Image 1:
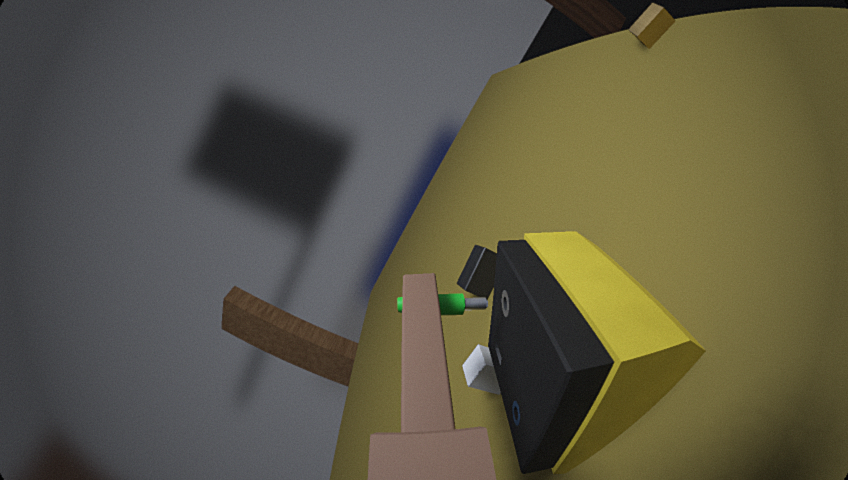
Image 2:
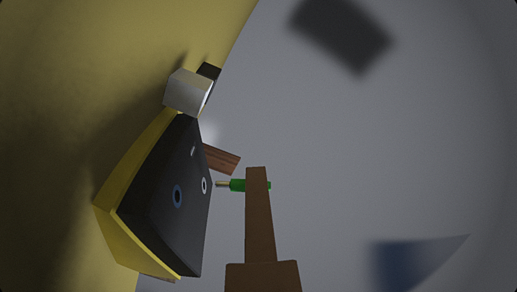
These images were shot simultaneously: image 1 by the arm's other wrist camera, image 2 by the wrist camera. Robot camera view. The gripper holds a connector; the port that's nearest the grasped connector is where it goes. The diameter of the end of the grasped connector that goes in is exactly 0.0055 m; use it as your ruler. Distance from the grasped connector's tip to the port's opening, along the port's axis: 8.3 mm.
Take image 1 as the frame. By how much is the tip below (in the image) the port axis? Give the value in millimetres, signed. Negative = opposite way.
-0.6
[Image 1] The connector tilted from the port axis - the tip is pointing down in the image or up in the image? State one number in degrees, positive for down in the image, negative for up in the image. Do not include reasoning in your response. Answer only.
2
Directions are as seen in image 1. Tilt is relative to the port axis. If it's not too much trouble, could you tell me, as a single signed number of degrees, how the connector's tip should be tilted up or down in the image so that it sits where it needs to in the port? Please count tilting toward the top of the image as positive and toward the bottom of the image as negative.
+2°
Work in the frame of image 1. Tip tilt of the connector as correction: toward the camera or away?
As correction, the tip should be tilted 5° toward the camera.
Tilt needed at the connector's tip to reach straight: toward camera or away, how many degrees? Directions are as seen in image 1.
Toward, 5°
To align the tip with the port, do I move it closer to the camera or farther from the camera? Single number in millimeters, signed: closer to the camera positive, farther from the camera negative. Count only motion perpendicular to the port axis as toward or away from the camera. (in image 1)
0.7
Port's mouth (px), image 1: x=505, y=303
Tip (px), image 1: x=486, y=303
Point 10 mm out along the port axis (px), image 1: x=483, y=305
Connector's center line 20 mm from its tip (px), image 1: x=441, y=304
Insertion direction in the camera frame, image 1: [1.00, -0.04, 0.00]
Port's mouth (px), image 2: x=204, y=185
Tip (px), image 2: x=215, y=184
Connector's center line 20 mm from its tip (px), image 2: x=243, y=185
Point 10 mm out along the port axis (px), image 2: x=217, y=185
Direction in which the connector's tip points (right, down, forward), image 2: [-1.00, -0.03, -0.04]
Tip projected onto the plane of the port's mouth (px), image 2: x=204, y=184
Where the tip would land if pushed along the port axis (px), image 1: x=504, y=302
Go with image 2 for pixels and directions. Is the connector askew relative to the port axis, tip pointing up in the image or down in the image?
Up
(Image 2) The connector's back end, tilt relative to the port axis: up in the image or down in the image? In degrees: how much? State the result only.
5° down
